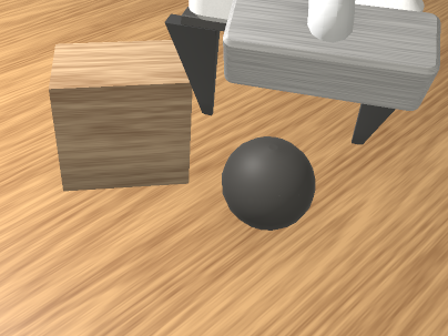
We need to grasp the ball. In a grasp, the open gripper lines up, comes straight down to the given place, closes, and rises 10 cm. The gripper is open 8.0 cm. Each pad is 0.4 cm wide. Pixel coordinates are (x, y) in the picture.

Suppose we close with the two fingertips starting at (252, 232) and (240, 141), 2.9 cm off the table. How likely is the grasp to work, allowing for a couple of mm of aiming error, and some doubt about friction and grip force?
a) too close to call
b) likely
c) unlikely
a
